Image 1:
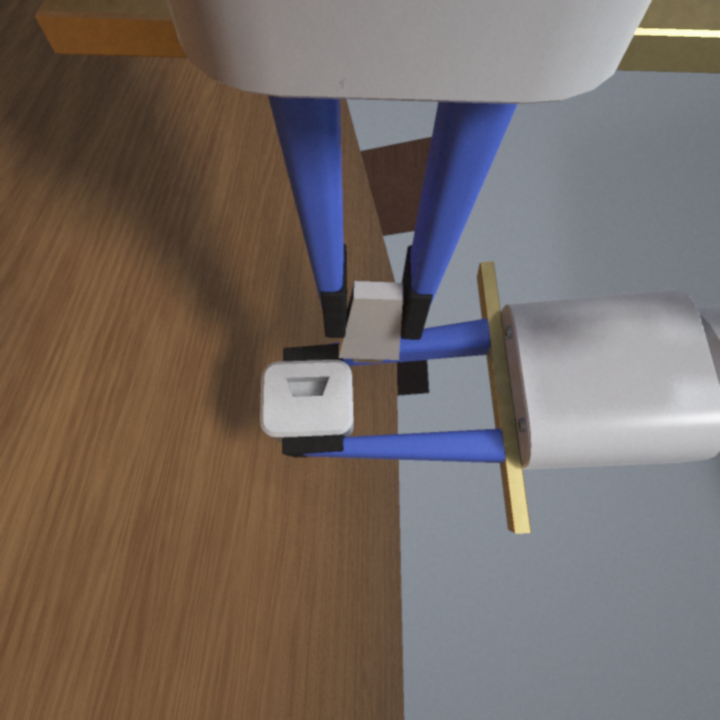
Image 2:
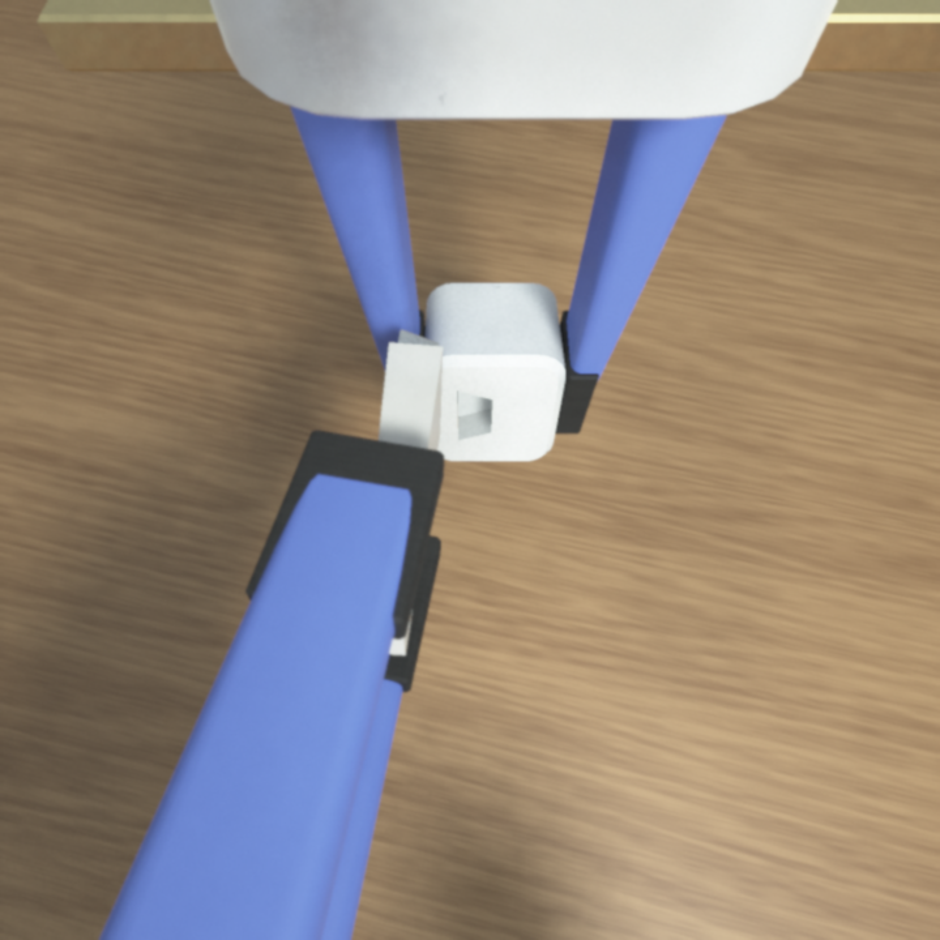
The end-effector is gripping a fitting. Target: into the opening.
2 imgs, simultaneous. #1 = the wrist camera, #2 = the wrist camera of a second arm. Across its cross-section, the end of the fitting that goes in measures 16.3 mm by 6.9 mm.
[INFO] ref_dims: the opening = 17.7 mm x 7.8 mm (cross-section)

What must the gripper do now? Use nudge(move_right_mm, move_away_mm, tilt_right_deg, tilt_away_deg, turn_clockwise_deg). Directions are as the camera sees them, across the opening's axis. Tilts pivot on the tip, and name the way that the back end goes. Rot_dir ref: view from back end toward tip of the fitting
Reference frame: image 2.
nudge(11.3, 23.6, 3, 2, -3)
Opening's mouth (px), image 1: (307, 386)
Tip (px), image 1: (367, 354)
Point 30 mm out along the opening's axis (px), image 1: (298, 365)
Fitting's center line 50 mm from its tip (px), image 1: (377, 294)
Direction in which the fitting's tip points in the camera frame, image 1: [-0.04, 0.33, 0.94]
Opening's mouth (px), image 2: (474, 416)
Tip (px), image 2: (420, 363)
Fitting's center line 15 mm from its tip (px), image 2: (412, 424)
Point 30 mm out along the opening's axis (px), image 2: (475, 534)
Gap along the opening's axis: 7 mm
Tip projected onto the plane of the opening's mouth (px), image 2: (422, 336)
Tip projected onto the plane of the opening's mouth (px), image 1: (367, 360)
